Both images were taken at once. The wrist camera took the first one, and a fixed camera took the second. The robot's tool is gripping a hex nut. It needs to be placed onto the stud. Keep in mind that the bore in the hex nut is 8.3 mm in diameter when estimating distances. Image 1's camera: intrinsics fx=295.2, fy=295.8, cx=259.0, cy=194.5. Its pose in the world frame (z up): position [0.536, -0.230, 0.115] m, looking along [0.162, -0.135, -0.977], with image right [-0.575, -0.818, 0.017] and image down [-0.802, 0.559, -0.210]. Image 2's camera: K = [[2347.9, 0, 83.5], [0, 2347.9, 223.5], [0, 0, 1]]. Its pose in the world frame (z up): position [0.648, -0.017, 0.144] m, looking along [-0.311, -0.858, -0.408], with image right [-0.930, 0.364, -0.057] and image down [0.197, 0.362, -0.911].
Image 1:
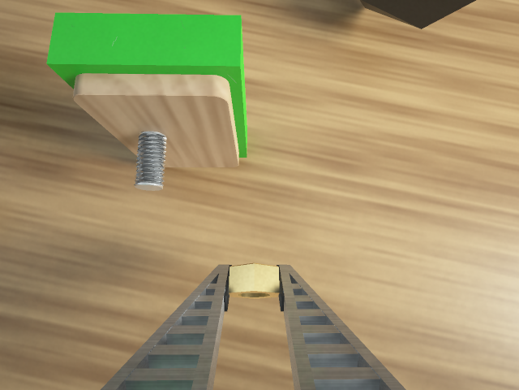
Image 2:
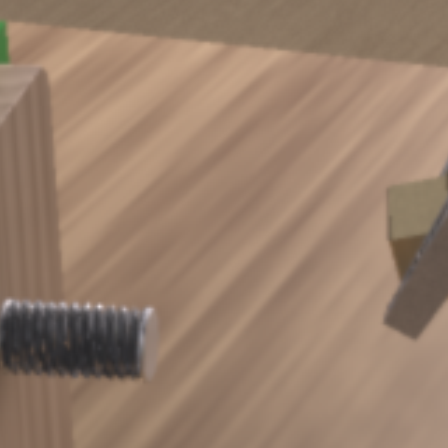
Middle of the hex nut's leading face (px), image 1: (254, 269)
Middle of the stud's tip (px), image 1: (148, 187)
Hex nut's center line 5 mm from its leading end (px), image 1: (254, 288)
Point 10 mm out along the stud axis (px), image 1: (145, 223)
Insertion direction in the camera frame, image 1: [0.00, -0.98, 0.21]
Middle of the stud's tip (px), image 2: (151, 345)
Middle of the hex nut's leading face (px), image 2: (403, 246)
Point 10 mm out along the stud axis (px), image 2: (247, 351)
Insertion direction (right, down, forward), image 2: [-0.97, -0.05, 0.24]
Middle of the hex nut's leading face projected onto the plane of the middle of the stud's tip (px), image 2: (207, 236)
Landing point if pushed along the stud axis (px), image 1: (254, 189)
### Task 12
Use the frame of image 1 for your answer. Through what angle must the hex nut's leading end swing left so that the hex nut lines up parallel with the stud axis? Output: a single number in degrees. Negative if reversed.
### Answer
3
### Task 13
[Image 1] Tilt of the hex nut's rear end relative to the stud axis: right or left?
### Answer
Left
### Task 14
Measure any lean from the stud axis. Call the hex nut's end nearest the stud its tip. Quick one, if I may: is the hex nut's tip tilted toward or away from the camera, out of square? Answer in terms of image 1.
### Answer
Away
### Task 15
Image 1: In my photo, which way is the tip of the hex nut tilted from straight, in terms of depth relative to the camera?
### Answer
Away from the camera
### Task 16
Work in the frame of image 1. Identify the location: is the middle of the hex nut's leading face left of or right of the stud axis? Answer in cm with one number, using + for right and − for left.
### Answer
2.96
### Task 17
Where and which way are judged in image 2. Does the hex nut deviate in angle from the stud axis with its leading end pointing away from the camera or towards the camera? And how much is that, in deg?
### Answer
Away, 7 degrees
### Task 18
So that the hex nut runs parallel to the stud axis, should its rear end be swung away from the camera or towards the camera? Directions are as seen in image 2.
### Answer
Away
